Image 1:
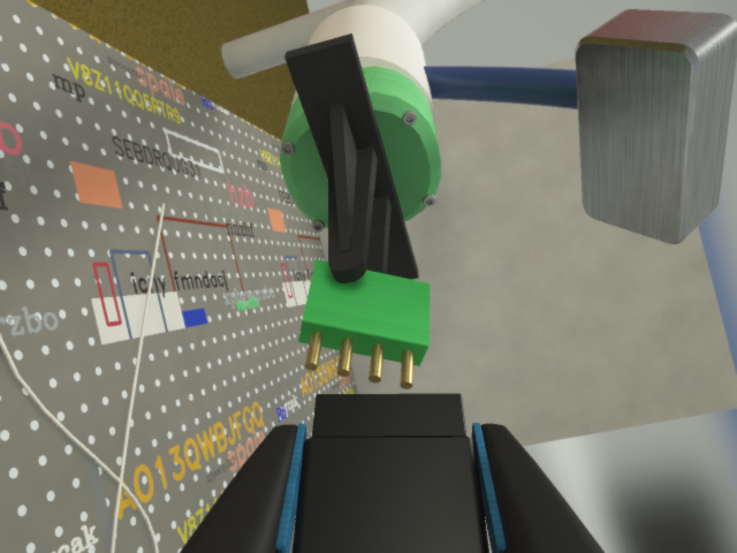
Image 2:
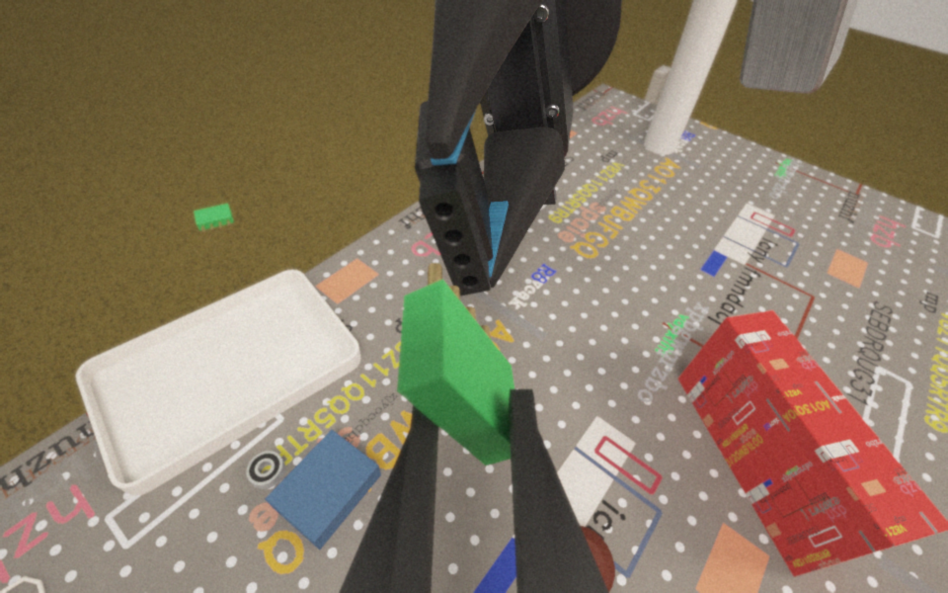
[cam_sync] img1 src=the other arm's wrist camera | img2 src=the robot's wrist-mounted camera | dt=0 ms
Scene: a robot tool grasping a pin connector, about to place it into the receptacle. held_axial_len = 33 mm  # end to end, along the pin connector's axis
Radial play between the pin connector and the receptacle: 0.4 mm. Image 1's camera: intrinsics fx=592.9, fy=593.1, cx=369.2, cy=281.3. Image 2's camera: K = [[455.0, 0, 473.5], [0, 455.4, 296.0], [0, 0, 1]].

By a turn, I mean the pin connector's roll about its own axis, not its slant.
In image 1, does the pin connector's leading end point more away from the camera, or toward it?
Toward

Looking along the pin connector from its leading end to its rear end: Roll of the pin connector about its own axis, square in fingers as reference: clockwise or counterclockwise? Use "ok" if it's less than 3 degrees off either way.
Clockwise

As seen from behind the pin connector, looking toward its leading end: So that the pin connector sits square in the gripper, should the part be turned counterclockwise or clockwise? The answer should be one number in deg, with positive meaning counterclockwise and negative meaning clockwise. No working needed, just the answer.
-28
